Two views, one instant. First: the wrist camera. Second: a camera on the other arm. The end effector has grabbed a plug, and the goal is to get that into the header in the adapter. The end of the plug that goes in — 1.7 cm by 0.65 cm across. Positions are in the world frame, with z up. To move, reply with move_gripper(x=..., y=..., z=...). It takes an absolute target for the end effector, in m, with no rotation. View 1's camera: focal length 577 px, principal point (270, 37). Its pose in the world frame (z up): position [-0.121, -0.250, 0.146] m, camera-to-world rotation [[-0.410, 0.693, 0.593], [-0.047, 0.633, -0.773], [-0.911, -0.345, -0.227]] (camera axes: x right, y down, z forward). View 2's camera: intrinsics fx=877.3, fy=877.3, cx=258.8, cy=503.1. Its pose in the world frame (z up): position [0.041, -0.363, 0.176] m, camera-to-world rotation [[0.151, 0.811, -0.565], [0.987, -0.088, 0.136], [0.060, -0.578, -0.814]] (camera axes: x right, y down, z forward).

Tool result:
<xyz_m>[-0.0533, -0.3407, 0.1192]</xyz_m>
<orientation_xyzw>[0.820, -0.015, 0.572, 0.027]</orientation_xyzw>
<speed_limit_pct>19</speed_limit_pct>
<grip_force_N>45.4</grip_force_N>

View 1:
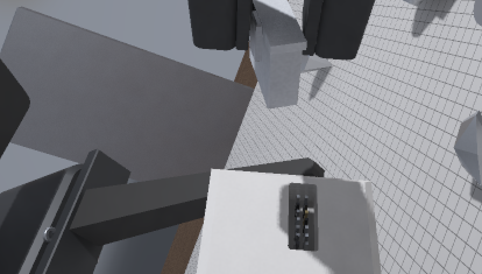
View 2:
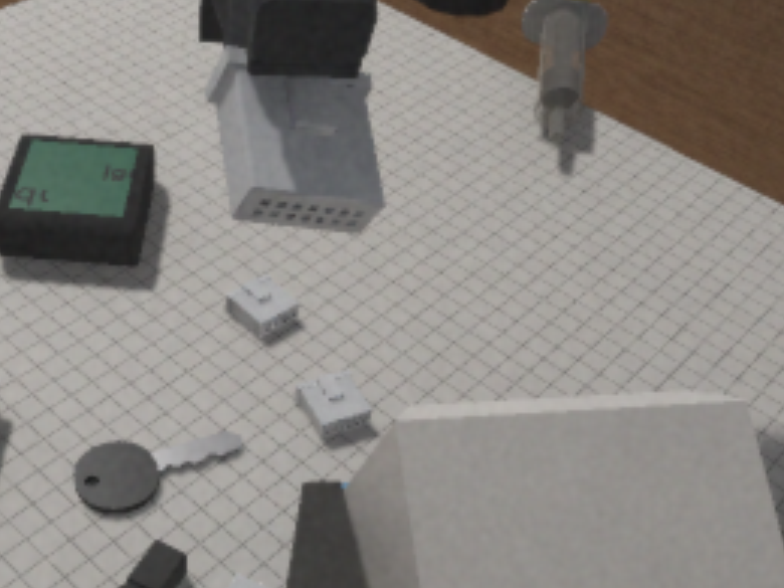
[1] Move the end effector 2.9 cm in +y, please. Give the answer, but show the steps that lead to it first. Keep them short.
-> Now at [-0.0533, -0.3407, 0.1192]
Move by [0.0000, 0.0290, 0.0000]
x: -0.0533 + 0.0000 = -0.0533
y: -0.3407 + 0.0290 = -0.3117
z: 0.1192 + 0.0000 = 0.1192
=> move_gripper(x=-0.0533, y=-0.3117, z=0.1192)

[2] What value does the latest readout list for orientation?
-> [0.820, -0.015, 0.572, 0.027]
